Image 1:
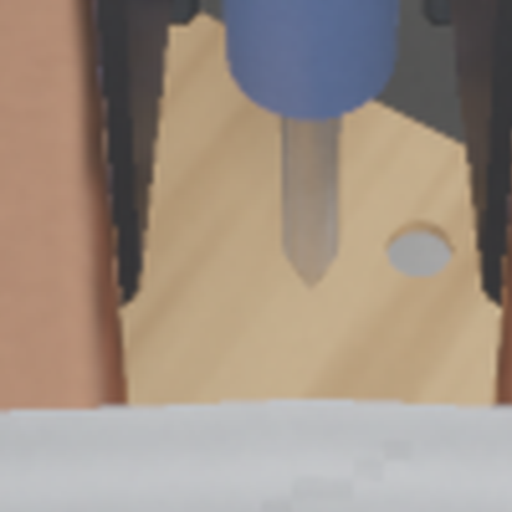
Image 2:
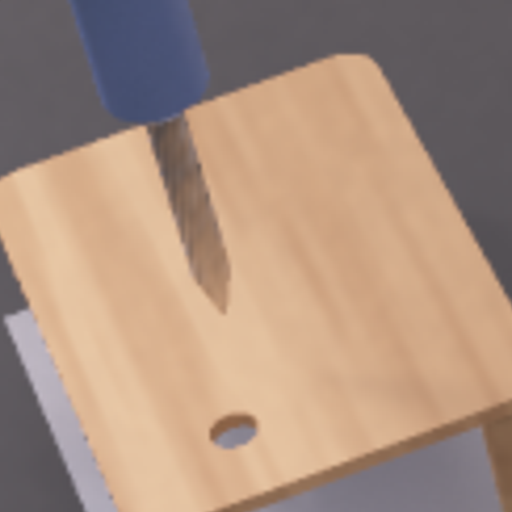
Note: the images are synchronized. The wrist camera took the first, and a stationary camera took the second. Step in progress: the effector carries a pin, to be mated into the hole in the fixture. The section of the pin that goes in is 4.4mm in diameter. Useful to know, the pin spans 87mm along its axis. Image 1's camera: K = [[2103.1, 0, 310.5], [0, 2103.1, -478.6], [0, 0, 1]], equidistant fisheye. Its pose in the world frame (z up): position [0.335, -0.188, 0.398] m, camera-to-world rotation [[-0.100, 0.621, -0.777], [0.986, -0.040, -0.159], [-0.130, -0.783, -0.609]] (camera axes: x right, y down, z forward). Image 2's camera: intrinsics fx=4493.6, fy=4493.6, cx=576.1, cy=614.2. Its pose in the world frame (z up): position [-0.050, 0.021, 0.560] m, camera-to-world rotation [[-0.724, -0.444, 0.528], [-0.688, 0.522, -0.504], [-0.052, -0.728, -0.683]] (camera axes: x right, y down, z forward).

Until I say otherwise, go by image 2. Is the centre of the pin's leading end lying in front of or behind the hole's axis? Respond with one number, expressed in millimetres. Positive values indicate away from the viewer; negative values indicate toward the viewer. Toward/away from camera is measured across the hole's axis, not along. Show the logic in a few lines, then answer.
Image 2: tip at (224, 312), hole at (234, 430)
Image 1: tip at (311, 286), hole at (419, 248)
Let g be the gap along the axis, d the offset away from image 2's camera, and s the offset to the right in image 2
s ≈ 2.7 mm
In image 2 it looks 12.5 mm out along the axis: 0.75 g + 0.66 d = 12.5
In image 1 it looks -3.4 mm out along the axis: 0.48 g - 0.73 d + 0.5 s = -3.4
Solving: g = 6.9 mm, d = 11.1 mm
Answer: 11.1
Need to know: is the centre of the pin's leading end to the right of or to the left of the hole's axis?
Right
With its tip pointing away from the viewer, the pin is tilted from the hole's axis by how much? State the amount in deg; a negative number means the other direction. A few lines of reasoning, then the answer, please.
If it were straight, the pin would be seen about 50° from end-on
It's seen about 48° from end-on
Its rear end leans 50 - 48 = 2° toward the viewer, so its tip points away from the viewer
Answer: 2
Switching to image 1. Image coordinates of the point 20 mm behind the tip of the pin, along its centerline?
(311, 153)
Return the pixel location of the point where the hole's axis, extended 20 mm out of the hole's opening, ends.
(423, 125)
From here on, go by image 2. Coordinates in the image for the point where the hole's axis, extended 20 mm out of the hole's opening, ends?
(191, 292)
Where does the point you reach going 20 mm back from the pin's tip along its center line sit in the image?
(182, 177)
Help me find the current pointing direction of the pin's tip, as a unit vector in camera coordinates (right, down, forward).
[0.16, 0.66, 0.73]
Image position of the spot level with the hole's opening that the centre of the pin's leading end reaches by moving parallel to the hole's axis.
(238, 359)
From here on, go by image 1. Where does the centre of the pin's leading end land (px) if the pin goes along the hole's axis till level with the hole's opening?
(313, 324)
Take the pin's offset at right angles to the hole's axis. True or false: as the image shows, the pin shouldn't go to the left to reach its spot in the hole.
True
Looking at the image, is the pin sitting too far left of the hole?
Yes
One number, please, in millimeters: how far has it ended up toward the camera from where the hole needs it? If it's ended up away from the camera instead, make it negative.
+7.1 mm
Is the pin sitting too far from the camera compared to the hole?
No
